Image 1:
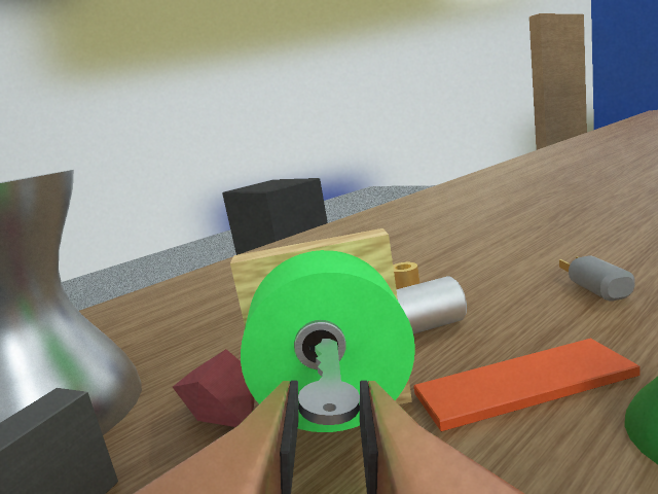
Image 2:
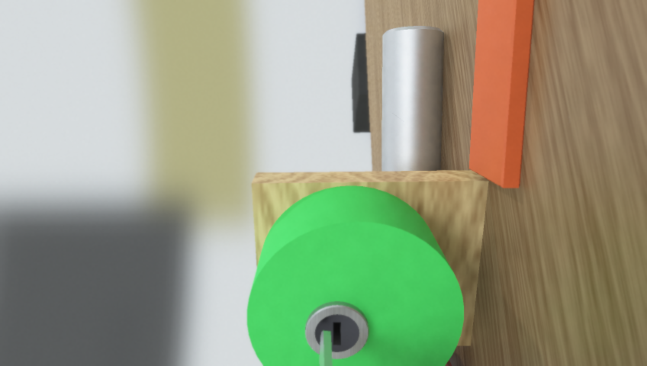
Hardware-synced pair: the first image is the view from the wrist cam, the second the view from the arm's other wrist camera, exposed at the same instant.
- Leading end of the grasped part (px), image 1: x=325, y=341
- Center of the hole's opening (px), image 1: x=320, y=346
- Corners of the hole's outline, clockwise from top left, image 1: x=308, y=345, x=330, y=341, x=331, y=347, x=310, y=351
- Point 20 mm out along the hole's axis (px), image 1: x=323, y=372
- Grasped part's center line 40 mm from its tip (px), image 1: x=329, y=402
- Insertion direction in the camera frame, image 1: [-0.08, -0.25, 0.97]
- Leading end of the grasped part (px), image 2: x=324, y=335
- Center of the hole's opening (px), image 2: x=337, y=333
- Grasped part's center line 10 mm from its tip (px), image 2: x=325, y=358
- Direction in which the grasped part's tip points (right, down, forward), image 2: [-0.02, -0.36, 0.93]
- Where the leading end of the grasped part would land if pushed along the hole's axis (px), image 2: x=324, y=326
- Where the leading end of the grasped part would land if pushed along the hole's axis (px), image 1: x=325, y=336

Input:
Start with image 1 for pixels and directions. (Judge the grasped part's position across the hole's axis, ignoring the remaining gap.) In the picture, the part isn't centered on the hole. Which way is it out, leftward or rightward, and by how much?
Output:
Rightward, 2.4 mm

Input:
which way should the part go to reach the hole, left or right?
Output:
left

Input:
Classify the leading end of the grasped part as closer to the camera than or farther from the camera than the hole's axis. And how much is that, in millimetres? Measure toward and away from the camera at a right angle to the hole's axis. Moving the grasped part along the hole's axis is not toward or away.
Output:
Closer, 4.2 mm

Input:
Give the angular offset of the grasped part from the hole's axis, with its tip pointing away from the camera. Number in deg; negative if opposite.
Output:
-1

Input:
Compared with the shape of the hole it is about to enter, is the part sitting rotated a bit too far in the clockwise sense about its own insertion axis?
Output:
Yes

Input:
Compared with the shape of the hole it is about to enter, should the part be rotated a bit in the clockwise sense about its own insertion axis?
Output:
No

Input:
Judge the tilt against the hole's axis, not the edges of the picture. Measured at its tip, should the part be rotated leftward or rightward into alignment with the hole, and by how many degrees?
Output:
Leftward, 3°

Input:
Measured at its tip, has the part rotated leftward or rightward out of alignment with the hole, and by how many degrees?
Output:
Rightward, 3°
